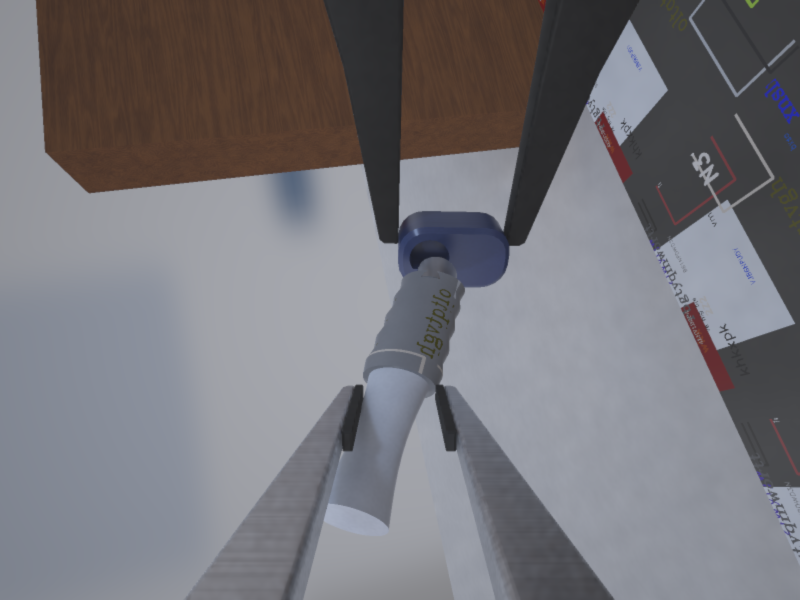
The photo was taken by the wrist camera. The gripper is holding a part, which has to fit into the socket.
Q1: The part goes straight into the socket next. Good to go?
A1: Not yet. Swing the part's tail end 16° to the right and 5° toward the viewer, pivoting on its tip. Turn it 3° clockwise, as seen from its tail end. Shift the part 2 mm to the left and 2 mm toward the viewer. Then guide it straight in.
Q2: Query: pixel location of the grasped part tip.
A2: (437, 272)
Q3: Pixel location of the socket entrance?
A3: (429, 258)
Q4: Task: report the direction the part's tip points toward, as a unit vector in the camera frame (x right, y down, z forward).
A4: [0.26, -0.61, 0.75]
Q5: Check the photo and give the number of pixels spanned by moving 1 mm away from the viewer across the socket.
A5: 2.8
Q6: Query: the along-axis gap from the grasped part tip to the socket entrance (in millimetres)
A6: 7 mm
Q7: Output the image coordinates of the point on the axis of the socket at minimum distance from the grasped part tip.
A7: (430, 268)
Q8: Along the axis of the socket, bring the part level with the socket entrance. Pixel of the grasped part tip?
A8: (436, 262)
